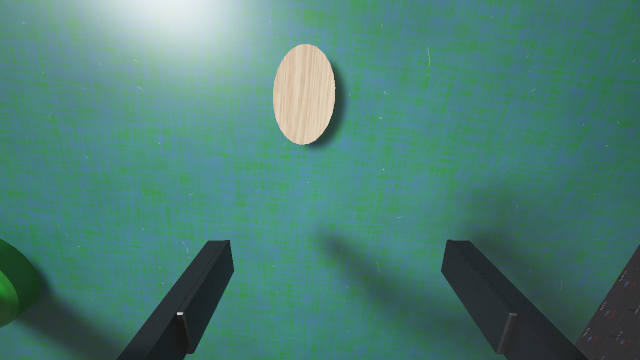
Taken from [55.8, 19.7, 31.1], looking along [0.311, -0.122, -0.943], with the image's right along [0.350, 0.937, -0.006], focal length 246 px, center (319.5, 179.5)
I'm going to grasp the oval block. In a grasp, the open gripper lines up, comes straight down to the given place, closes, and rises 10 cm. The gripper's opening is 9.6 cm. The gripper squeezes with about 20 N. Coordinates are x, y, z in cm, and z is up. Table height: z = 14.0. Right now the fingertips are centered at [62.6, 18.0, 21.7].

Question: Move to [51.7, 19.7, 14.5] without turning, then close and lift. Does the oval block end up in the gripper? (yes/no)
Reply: no

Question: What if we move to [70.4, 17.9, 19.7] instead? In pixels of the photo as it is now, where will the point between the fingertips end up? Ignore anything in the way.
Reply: [374, 332]

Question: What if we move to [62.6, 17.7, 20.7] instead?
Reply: [331, 244]

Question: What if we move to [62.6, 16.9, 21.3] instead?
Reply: [316, 256]

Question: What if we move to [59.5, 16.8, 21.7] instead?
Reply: [286, 204]

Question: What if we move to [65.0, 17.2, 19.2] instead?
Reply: [335, 264]

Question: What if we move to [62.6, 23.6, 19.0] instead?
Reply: [434, 192]

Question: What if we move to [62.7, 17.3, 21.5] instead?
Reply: [323, 257]
